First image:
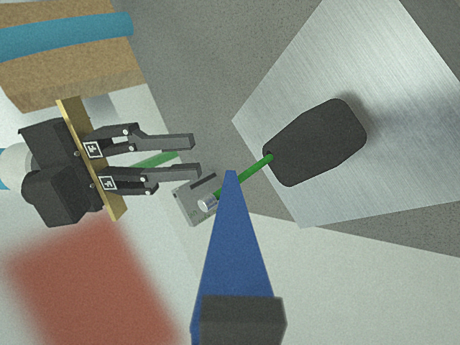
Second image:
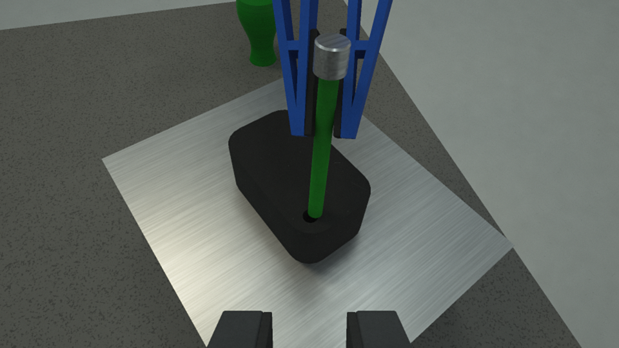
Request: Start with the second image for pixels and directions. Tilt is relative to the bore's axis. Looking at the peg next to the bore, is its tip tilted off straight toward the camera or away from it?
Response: Its tip is tilted off toward the camera.
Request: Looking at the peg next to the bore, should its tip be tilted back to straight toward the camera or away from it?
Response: Its tip should be tilted back away from the camera.
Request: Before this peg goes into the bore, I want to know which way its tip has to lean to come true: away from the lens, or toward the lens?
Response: Away from the lens
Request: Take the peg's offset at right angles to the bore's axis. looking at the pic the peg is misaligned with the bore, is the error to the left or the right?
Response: to the right
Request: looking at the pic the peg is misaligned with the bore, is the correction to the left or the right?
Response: to the left
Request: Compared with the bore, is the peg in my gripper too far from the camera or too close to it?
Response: It's too far from the camera.
